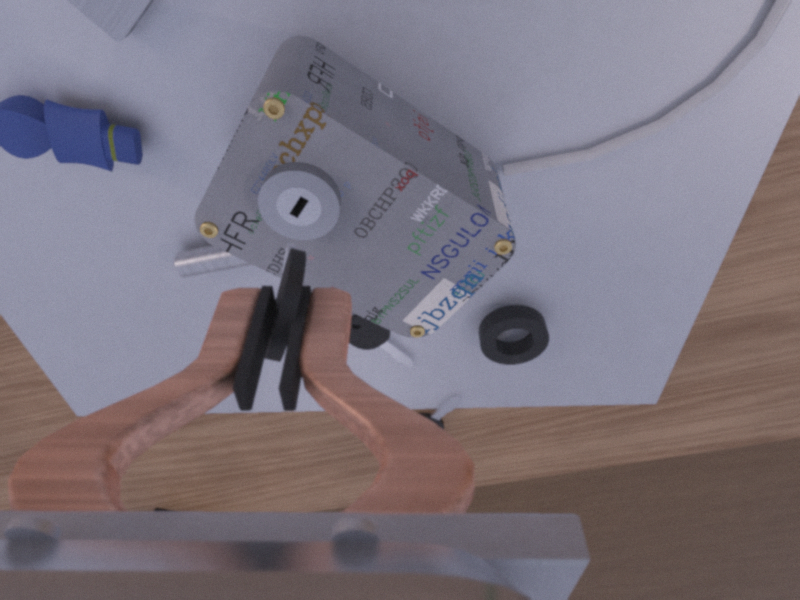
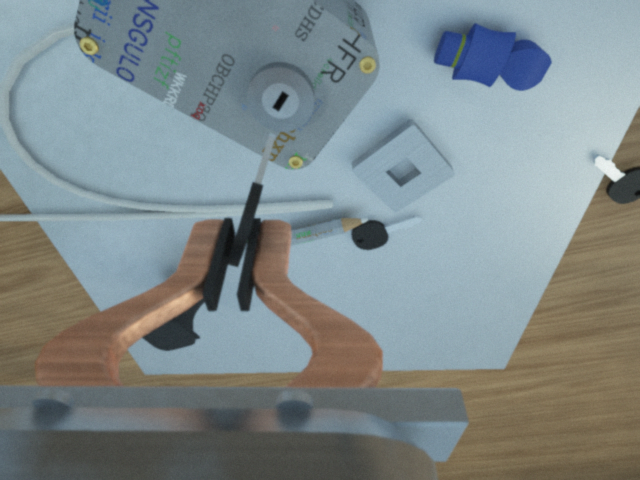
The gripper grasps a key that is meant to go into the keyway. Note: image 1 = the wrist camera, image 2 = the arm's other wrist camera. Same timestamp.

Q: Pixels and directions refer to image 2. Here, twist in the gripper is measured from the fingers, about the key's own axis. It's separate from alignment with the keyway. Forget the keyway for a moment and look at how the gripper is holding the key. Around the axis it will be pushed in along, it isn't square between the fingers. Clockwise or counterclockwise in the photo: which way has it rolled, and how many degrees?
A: clockwise, 19 degrees
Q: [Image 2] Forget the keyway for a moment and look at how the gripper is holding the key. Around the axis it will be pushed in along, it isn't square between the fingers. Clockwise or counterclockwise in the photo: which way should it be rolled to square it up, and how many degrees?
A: counterclockwise, 19 degrees
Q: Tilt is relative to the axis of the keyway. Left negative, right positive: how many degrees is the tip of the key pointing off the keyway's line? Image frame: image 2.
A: 4°
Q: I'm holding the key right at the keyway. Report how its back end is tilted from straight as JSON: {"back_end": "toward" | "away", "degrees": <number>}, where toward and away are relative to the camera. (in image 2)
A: {"back_end": "away", "degrees": 18}
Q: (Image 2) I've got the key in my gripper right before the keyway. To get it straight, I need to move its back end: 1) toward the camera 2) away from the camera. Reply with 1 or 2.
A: 1
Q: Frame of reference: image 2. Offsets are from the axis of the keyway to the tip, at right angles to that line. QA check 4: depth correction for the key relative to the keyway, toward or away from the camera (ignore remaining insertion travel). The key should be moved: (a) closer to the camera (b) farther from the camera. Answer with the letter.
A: a
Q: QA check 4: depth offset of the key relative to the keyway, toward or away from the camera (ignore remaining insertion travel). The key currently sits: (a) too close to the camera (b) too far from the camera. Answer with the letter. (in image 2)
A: b
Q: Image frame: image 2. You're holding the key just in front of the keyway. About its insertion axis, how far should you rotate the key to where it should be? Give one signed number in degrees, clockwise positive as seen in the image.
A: +14°
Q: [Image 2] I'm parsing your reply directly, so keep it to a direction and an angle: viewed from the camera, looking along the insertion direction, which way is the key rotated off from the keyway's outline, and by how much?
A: counterclockwise 14°
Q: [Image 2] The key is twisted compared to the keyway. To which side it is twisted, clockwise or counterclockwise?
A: Counterclockwise
